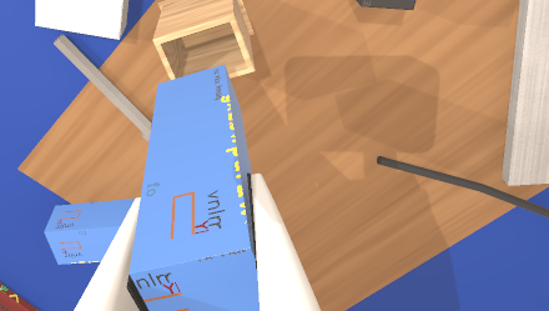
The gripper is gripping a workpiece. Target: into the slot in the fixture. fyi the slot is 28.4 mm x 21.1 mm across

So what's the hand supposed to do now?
Swing the workpiece's tail end 3° left, pivoting on its tip. Move the workpiece 1 mm right and 11 mm closer to the camera. Then guide it straight in.

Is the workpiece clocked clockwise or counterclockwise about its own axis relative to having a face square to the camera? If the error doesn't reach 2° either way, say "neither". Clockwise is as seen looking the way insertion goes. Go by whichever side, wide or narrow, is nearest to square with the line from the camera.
Counterclockwise

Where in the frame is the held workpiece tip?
(199,95)

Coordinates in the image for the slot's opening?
(203,56)

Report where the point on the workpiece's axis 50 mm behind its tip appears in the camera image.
(201,196)

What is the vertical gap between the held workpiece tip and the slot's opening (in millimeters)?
11 mm

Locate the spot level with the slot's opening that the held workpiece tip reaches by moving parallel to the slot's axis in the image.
(200,79)

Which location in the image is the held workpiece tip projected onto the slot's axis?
(203,70)

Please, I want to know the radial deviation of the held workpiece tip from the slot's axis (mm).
11 mm
